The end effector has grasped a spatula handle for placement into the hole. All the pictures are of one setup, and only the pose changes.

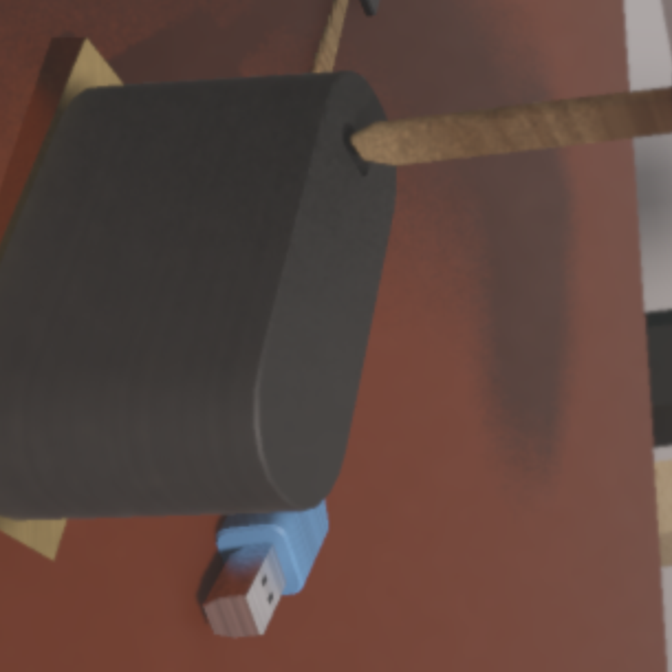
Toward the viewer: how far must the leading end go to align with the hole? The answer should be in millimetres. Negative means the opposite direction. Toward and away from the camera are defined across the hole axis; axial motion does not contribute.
0.2

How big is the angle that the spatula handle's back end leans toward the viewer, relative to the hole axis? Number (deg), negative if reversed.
4

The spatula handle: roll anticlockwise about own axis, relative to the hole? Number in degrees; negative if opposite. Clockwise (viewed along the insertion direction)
-1
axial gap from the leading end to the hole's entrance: 0.4 mm

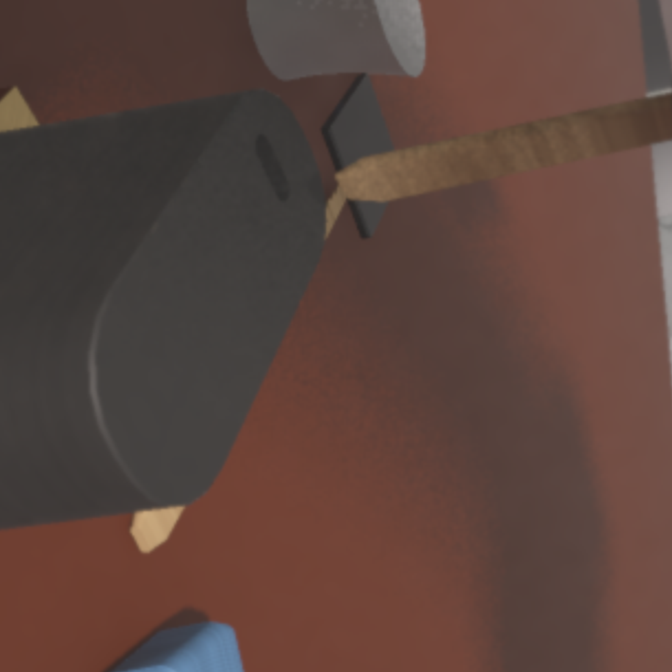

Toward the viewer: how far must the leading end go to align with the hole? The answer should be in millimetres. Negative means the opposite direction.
2.2

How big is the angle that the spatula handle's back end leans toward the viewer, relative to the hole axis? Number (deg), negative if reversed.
-5

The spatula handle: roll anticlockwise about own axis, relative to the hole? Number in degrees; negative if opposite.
20
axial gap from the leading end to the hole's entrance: 7.9 mm

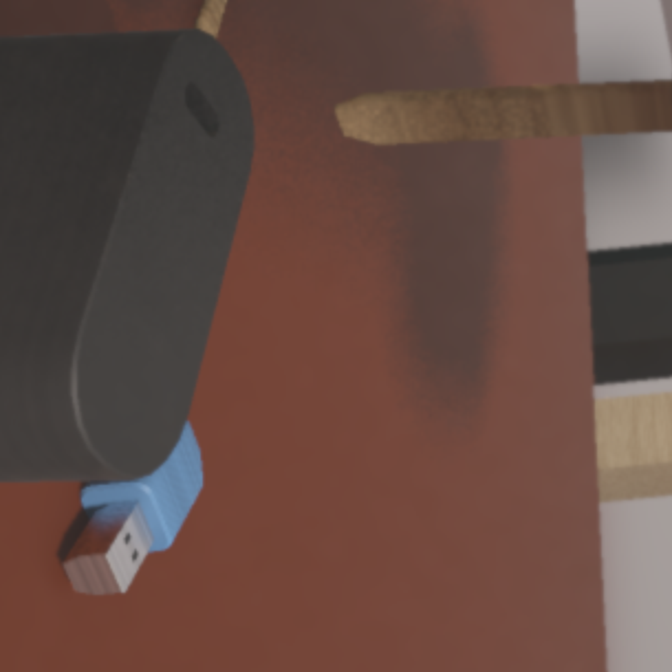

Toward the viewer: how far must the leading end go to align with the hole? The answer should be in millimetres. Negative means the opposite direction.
-1.7

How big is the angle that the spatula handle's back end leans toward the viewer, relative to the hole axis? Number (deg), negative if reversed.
-1

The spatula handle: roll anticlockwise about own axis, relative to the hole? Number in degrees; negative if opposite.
-13
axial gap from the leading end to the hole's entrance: 19.3 mm

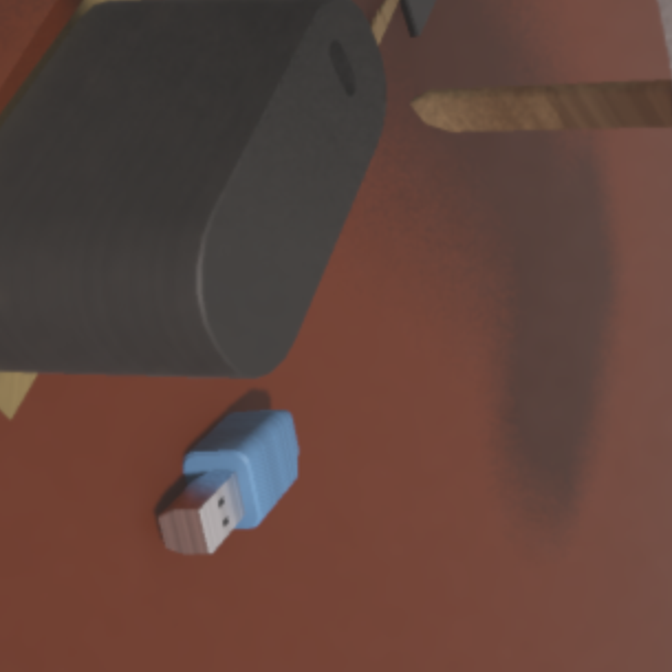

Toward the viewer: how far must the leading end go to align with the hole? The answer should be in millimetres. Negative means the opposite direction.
5.8

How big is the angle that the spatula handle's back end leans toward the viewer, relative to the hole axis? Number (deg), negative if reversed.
19

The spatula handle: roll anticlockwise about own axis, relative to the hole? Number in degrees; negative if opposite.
4
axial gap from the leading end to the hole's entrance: 9.1 mm

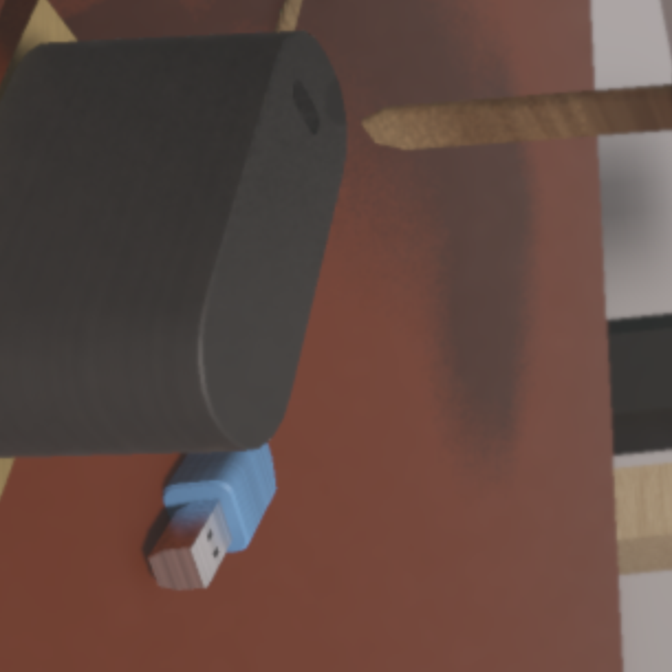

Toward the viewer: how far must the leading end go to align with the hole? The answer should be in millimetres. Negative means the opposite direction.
-0.5

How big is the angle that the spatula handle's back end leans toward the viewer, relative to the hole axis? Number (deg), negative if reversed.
10

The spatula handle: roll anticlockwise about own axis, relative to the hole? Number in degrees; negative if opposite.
0
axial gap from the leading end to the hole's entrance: 9.1 mm

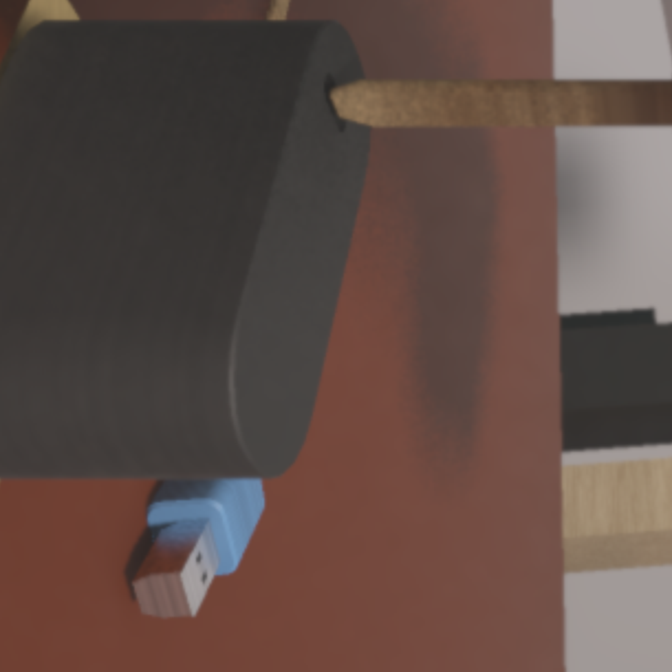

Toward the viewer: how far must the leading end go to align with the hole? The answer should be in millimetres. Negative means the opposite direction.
0.0

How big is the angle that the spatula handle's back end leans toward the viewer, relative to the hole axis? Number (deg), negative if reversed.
0

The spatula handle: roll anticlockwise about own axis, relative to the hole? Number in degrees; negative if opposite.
0
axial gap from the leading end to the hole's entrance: 0.1 mm

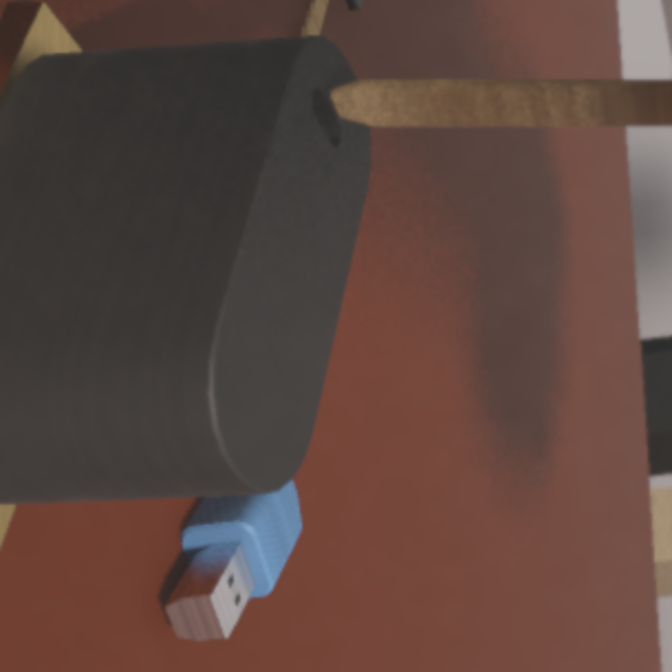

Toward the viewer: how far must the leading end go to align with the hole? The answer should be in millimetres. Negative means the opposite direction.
0.2

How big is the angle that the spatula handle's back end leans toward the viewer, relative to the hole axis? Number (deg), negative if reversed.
-4

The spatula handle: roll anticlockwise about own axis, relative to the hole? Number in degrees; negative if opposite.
1
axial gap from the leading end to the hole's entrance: 1.4 mm

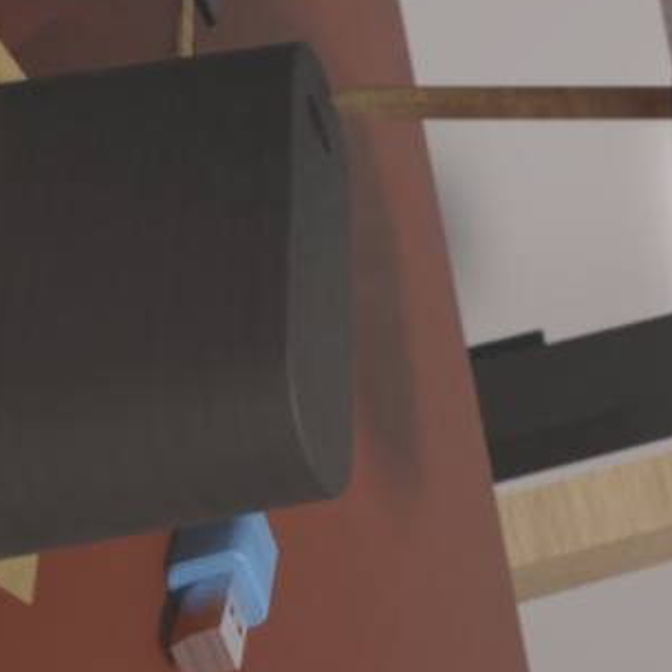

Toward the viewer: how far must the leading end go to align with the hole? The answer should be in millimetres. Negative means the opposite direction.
1.5

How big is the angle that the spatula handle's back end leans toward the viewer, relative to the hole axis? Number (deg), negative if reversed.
8

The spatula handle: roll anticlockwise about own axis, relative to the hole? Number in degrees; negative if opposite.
20
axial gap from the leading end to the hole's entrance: 2.4 mm
